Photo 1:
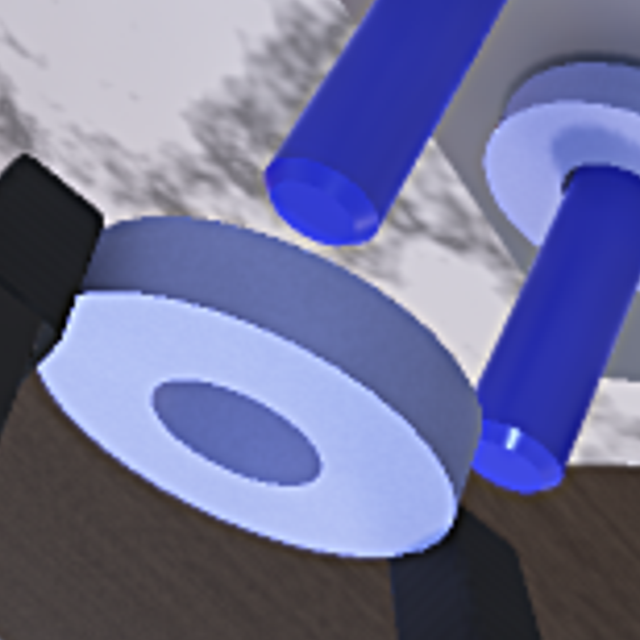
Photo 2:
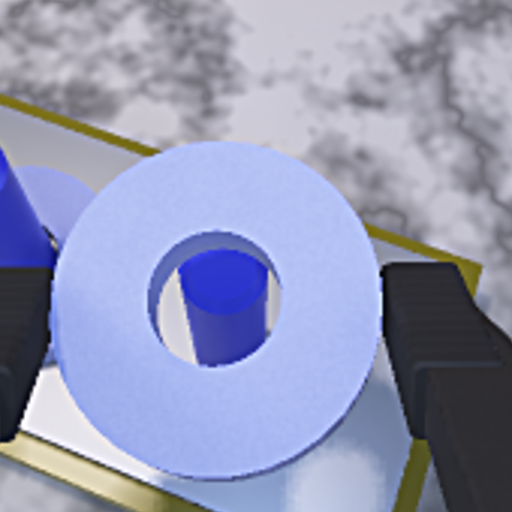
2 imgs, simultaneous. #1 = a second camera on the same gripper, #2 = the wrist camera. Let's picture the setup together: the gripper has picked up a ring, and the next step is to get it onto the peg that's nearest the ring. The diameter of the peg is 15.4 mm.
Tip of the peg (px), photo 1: (312, 214)
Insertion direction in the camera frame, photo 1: [0.46, -0.68, 0.58]
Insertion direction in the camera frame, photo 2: [0.01, 0.50, 0.87]
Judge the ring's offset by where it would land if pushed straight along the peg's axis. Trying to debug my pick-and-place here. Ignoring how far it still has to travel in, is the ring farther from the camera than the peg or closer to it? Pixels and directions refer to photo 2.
Closer
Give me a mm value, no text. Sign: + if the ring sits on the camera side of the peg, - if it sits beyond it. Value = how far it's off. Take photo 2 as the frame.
14.6
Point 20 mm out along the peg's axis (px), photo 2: (219, 224)
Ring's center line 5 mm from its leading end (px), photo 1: (251, 399)
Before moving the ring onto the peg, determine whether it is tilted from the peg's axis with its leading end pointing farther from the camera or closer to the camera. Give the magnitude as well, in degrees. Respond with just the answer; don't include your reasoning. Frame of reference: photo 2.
Farther, 3 degrees
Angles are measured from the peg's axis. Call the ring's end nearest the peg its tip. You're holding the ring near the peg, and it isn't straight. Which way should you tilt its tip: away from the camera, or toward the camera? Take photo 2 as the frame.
toward
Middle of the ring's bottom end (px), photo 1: (270, 356)
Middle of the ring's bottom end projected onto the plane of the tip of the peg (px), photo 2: (225, 354)
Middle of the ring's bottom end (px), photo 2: (220, 311)
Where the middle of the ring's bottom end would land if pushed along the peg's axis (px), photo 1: (375, 176)
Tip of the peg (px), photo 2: (223, 266)
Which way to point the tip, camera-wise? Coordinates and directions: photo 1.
Toward the camera.
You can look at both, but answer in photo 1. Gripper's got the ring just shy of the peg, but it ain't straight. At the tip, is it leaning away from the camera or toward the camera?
Away
